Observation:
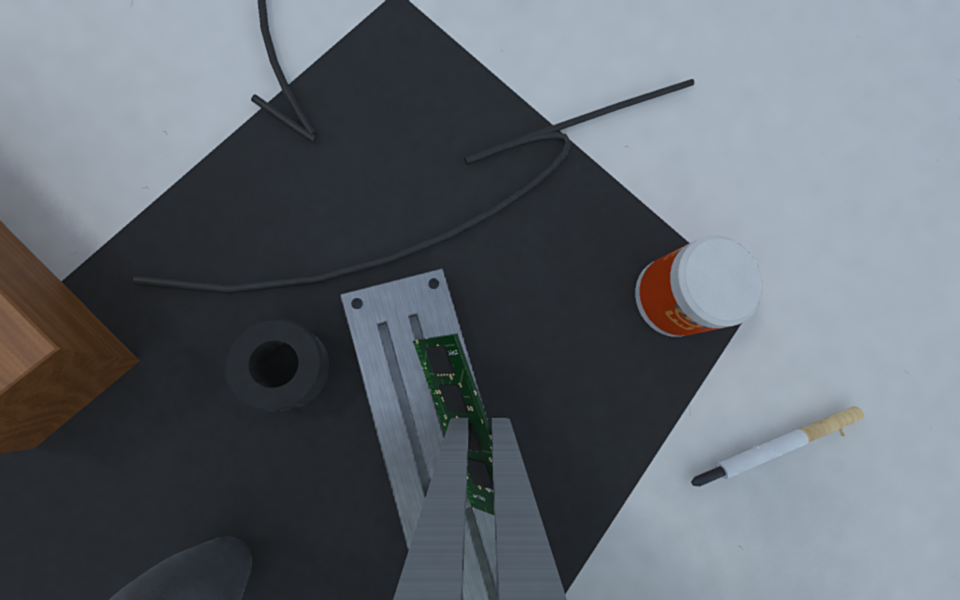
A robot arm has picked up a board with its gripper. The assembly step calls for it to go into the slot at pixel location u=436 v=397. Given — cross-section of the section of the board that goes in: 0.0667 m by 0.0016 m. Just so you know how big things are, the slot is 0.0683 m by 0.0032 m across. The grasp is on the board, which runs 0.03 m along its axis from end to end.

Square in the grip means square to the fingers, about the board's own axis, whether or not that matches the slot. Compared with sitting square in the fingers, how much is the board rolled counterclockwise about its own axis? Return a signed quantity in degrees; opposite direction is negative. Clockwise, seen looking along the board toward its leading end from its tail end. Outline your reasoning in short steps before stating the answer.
Across its leading end, its midline runs from (415, 343) to (471, 502)
Square in the fingers, that would run from (444, 338) to (442, 514)
So it's rolled about 23° counterclockwise
=> 23
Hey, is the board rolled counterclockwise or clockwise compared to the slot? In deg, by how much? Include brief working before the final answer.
Across its leading end, its midline runs from (415, 343) to (471, 502)
Matched to the slot, that would run from (423, 340) to (464, 507)
So it's rolled about 6° counterclockwise
=> 6° counterclockwise
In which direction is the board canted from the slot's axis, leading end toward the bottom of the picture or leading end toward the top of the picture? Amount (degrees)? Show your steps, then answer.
Leading end at (443, 423)
30 mm back along its center line: (489, 430)
If it were straight, that would be at (454, 428)
The difference has a component of 2.6 px toward the bottom of the picture
At about 3.21 px/mm, that's 2.6 / 3.21 = 0.8 mm
Its tail end leans asin(0.8 / 30) = 2° that way, so its leading end points toward the top of the picture
=> 2° up
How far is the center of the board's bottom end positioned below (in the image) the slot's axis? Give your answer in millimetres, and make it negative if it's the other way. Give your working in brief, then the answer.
Leading end at (443, 423), slot at (436, 397)
Gap along the axis ≈ 7.9 mm
Pushed straight in, it lands at (441, 422)
Its miss has a component of 25.2 px toward the bottom of the picture
Scale that way ≈ 2.62 px/mm
Offset = 25.2 / 2.62 = 9.6 mm
=> 9.6
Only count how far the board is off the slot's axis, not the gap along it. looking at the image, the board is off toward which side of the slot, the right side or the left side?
the right side
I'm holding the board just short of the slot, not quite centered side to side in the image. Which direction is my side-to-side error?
Rightward.
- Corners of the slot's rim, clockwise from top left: (408, 315), (416, 313), (465, 482), (457, 485)
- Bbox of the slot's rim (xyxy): [408, 313, 465, 485]
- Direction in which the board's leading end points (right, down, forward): [-0.55, 0.13, 0.82]
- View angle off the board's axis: 30°
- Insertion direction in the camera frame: [-0.18, 0.19, 0.97]
